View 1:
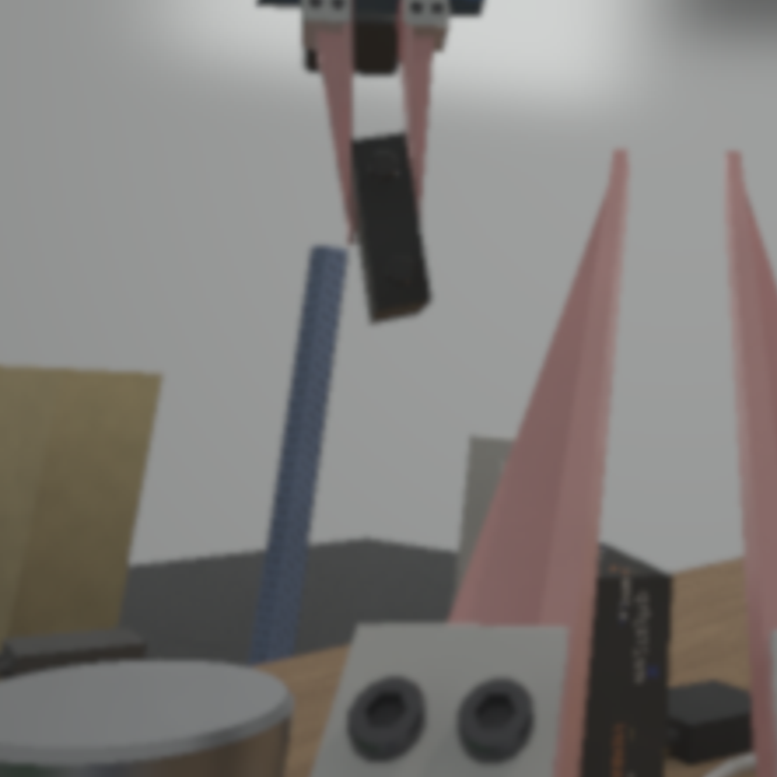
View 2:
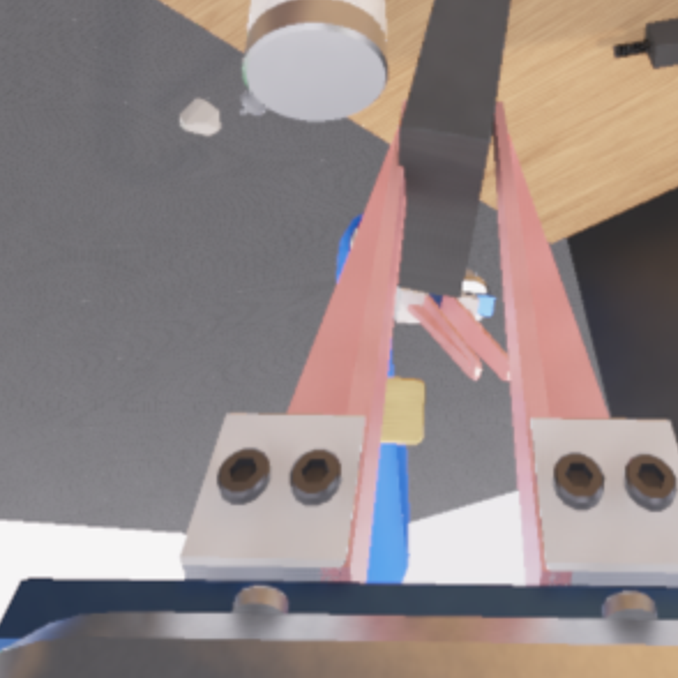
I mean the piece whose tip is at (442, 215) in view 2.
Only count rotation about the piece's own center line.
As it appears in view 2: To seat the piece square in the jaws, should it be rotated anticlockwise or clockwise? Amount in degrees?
anticlockwise, 8.1°
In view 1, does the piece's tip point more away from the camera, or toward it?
toward
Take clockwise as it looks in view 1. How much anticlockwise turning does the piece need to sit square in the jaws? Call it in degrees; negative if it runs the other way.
-8.1
